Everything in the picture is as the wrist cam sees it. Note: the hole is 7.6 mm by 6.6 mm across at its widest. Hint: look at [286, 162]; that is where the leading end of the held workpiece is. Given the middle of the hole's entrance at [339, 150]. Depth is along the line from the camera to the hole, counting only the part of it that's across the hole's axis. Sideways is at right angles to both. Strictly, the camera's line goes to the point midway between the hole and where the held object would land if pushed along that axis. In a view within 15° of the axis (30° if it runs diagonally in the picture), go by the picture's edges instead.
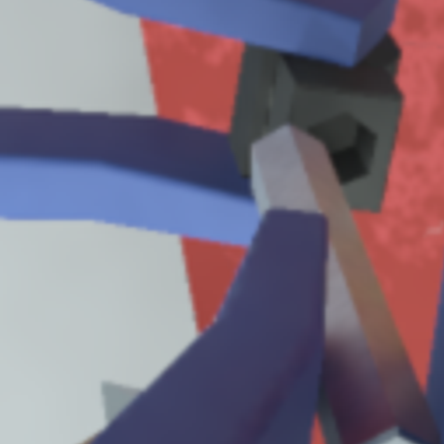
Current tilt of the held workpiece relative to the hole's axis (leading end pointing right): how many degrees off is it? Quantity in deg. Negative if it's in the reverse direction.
1

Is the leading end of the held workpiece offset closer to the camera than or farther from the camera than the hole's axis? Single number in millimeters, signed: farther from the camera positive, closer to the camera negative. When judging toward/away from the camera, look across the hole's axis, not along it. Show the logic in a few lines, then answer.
Leading end at [286, 162], hole at [339, 150]
Gap along the axis ≈ 10.7 mm
Pushed straight in, it lands at [270, 123]
Its miss has a component of 54.8 px closer to the camera
Scale that way ≈ 10.2 px/mm
Offset = 54.8 / 10.2 = 5.4 mm
So: -5.4

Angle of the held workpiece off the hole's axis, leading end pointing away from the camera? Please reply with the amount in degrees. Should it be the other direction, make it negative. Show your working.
If it were straight, the held workpiece would be seen about 21° from end-on
It's seen about 19° from end-on
Its rear end leans 21 - 19 = 2° closer to the camera, so its leading end points farther from the camera
So: 2

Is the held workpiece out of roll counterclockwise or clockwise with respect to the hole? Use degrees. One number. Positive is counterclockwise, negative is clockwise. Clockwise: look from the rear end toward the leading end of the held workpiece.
8
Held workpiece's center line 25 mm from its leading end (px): [320, 262]
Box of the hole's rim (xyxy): [302, 113, 376, 187]
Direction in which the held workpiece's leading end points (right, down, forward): [-0.06, -0.46, 0.88]
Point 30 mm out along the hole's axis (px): [400, 272]
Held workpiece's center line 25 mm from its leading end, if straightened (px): [332, 269]
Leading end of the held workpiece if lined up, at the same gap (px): [359, 190]
